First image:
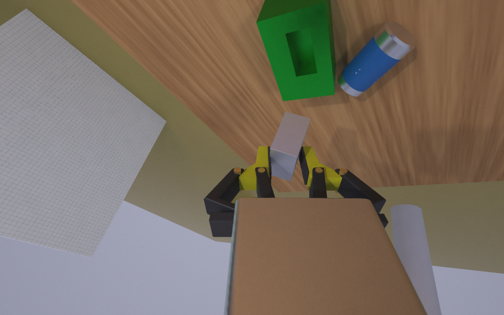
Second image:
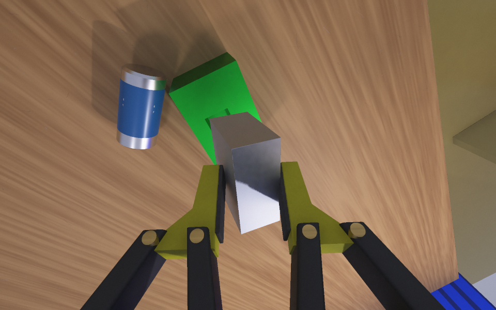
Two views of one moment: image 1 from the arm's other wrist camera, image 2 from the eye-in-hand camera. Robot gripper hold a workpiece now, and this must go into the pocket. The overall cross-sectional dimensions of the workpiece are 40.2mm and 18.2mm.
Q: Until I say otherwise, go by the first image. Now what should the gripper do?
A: Swing the workpiece's back end 9° to the right and 3° toward the viewer, pivoting on its leading end. Twist it 20° anticlockwise, as seen from its back end. Move the workpiece 3.6 mm to the left and 22.6 mm toward the viewer. Then guide it straight in.
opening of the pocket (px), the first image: [302, 54]
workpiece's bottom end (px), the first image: [294, 131]
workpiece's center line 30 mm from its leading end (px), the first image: [282, 163]
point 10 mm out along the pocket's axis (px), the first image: [301, 61]
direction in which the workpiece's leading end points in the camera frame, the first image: [0.37, -0.82, 0.43]
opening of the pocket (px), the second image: [227, 135]
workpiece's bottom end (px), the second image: [232, 153]
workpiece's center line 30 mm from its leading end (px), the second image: [256, 186]
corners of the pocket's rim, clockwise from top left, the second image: [204, 119], [227, 108], [247, 149], [227, 158]
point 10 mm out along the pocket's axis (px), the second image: [229, 140]
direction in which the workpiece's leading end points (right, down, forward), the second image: [-0.37, -0.44, 0.82]
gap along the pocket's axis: 64.5 mm
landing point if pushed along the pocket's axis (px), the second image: [219, 109]
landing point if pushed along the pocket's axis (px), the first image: [302, 77]

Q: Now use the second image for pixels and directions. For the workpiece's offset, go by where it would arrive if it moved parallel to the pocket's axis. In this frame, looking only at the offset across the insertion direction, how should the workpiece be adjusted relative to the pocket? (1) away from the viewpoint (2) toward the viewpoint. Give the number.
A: 1
